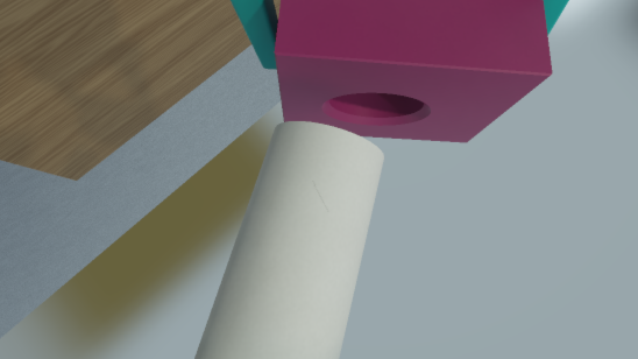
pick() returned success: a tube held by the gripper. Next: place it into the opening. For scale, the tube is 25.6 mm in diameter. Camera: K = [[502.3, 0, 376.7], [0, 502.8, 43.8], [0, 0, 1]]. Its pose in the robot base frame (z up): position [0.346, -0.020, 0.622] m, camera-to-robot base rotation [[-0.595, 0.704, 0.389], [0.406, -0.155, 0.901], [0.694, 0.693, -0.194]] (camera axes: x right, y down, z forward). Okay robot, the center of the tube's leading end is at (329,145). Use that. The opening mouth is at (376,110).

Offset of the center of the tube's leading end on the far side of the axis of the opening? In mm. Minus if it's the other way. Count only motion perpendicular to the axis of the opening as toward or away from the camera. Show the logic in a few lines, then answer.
Tip at (329,145), opening at (376,110)
Gap along the axis ≈ 14.4 mm
Pushed straight in, it lands at (333,85)
Its miss has a component of 23.4 px towards the camera
Scale that way ≈ 1.24 px/mm
Offset = 23.4 / 1.24 = 18.9 mm
Answer: -18.9

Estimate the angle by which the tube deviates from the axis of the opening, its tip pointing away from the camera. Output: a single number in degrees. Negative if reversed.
5

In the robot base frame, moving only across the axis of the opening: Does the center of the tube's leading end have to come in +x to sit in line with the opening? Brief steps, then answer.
Move right ≈ 11.3 mm, along [-0.55, 0.43, 0.72]
Move away from the camera ≈ 18.9 mm, along [0.68, 0.73, 0.08]
x: 11.3 × -0.55 + 18.9 × 0.68 = 6.6 mm
Answer: yes

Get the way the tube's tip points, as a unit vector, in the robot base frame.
[-0.53, 0.67, -0.52]

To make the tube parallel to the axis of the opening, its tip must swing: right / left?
left

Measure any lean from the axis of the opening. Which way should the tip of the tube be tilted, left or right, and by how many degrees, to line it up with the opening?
Left, 11 degrees

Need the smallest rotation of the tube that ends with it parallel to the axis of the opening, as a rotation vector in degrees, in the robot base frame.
[-11, -6, 3]
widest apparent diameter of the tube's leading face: 113 px
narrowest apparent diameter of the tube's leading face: 35 px
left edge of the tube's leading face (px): (275,132)
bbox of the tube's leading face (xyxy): [274, 121, 384, 166]
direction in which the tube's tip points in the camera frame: [0.22, -0.84, 0.50]
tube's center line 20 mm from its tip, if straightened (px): (322,240)
